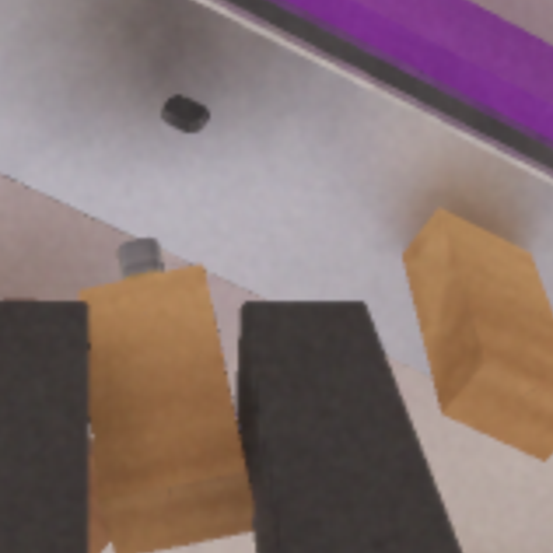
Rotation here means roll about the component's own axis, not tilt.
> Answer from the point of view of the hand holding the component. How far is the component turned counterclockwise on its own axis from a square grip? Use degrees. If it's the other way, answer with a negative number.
12
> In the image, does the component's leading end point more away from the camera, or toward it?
away
